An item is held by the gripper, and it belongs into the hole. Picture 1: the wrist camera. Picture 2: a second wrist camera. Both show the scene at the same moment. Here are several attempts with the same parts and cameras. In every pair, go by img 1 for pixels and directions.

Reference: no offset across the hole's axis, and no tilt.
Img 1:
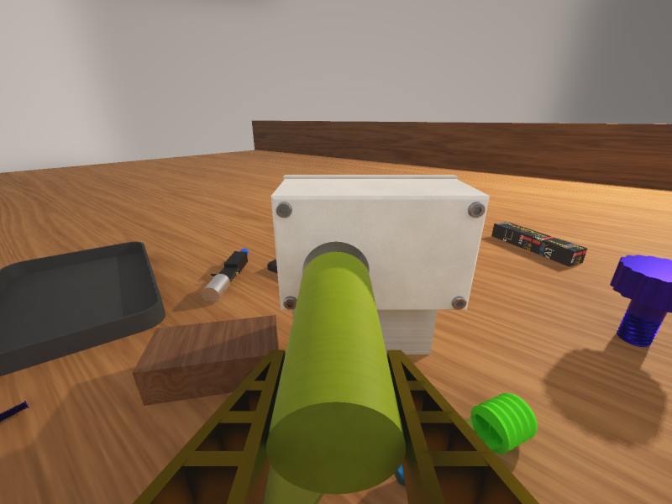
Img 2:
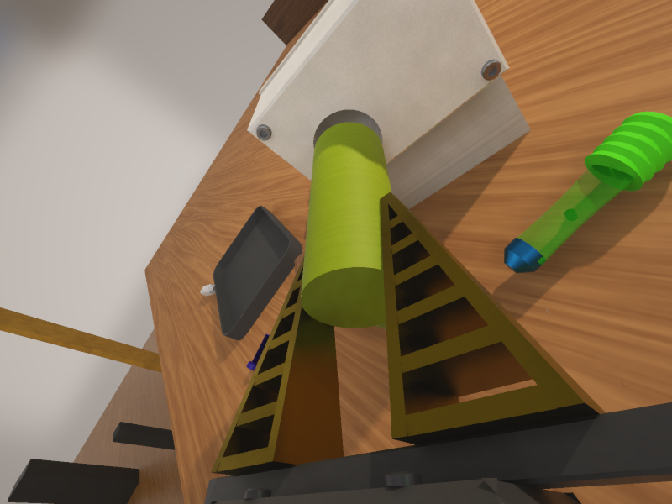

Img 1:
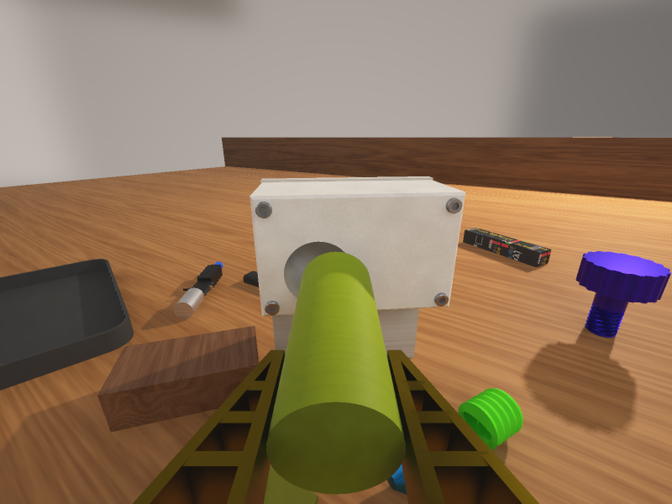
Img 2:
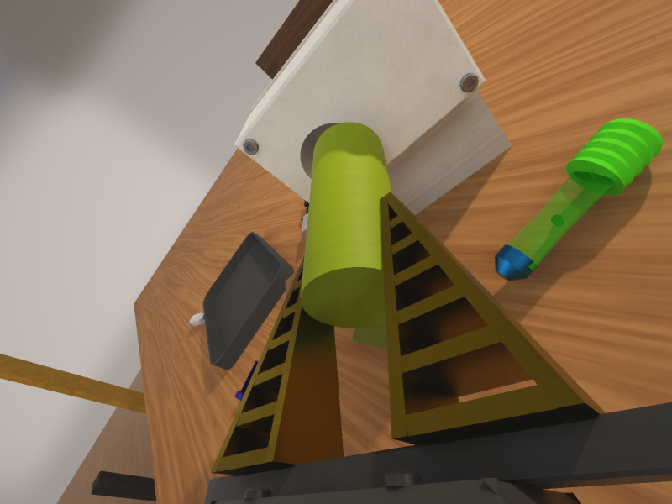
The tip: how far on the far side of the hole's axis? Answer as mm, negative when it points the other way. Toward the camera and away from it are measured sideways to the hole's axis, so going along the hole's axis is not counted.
2.0

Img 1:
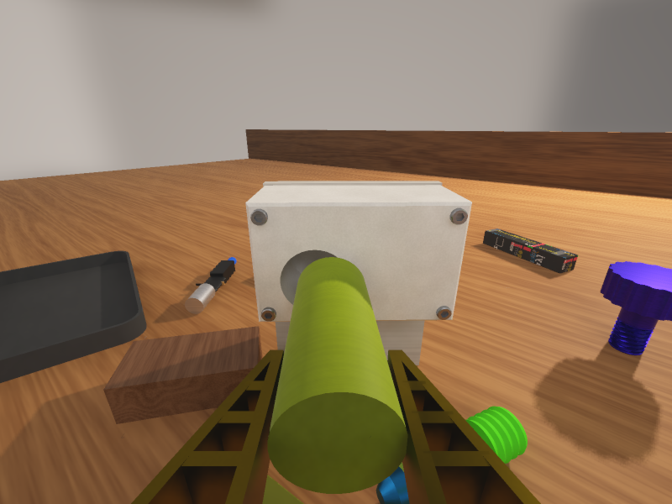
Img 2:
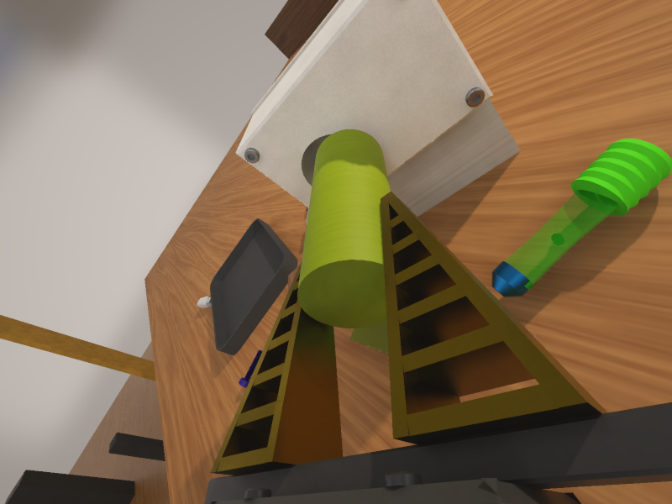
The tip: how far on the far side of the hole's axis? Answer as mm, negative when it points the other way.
1.1

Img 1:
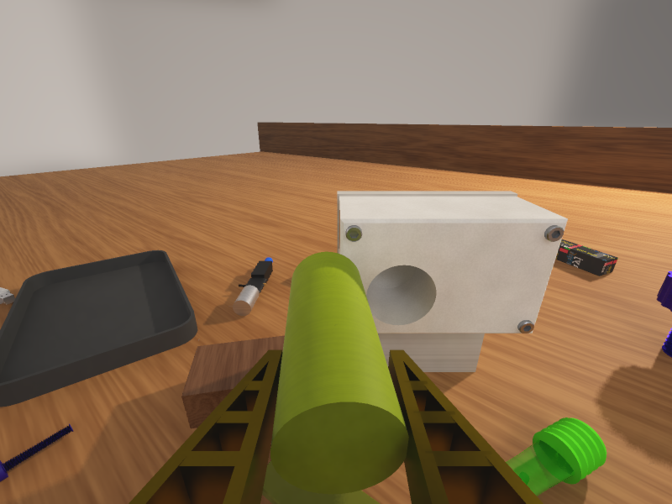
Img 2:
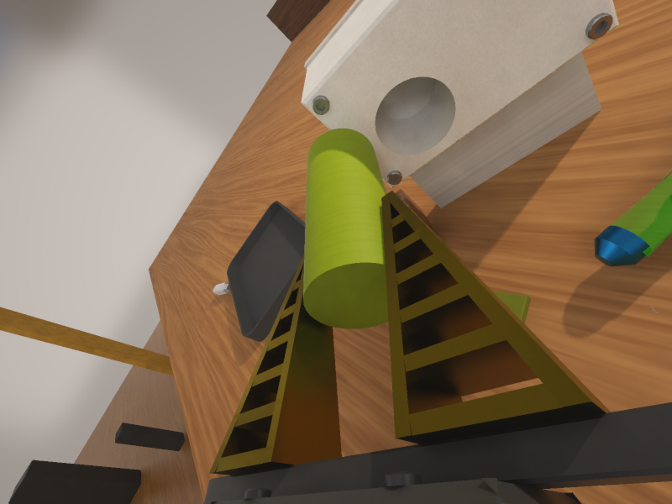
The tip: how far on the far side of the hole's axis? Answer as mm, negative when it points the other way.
-13.3

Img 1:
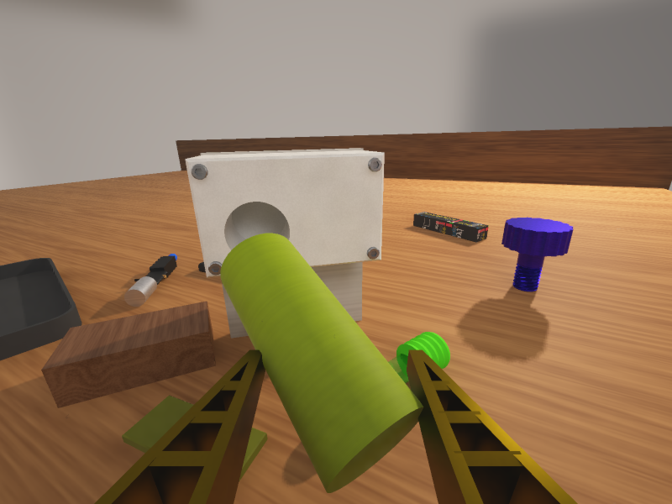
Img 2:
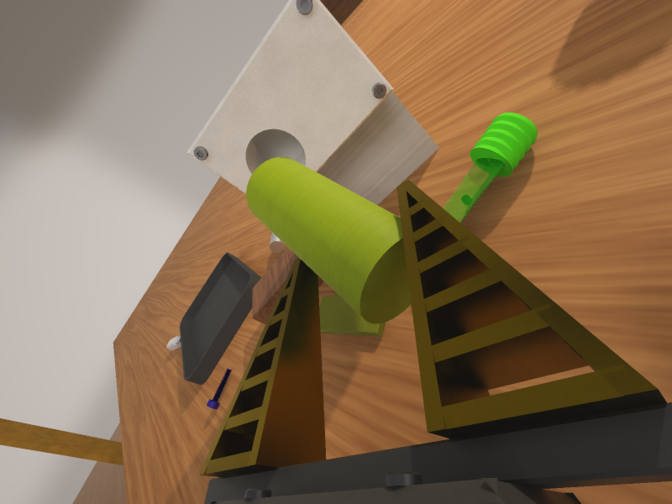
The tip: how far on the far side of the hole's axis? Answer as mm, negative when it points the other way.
2.6
